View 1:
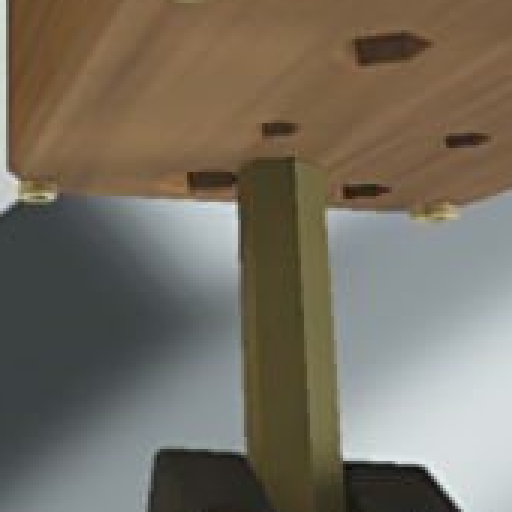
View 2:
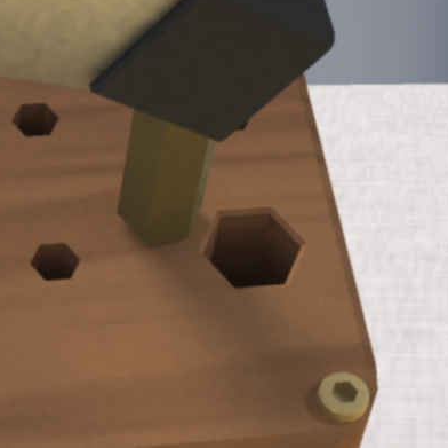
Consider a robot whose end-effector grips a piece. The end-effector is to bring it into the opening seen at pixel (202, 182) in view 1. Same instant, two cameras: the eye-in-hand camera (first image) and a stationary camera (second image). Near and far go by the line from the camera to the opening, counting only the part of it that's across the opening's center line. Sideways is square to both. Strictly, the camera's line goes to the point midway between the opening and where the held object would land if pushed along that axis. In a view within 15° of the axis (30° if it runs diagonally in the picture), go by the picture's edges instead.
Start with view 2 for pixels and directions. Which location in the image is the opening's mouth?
(252, 247)

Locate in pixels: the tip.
(158, 211)

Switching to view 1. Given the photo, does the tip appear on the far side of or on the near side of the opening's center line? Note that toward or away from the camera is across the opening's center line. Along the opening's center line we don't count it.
Near side

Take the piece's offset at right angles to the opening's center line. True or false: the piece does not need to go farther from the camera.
False

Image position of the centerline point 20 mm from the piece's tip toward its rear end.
(286, 323)

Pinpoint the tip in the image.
(278, 166)

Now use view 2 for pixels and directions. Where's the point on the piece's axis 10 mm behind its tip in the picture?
(168, 163)

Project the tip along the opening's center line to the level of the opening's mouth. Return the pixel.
(158, 212)

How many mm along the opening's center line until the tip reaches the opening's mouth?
0 mm

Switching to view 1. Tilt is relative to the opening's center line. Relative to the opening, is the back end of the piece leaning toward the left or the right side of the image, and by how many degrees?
Toward the left side, 3 degrees

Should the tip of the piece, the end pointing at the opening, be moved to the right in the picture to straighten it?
No

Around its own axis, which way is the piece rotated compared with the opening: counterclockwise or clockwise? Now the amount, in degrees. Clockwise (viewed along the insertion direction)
2° counterclockwise

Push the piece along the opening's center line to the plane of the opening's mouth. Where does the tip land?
(278, 164)

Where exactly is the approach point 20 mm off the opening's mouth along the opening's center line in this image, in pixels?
(213, 327)

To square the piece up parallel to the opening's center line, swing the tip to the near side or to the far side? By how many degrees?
0°

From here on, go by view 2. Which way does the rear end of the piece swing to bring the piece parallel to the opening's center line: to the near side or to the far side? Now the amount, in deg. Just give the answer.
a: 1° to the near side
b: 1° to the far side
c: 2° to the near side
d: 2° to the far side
d

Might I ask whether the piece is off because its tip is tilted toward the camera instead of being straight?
No
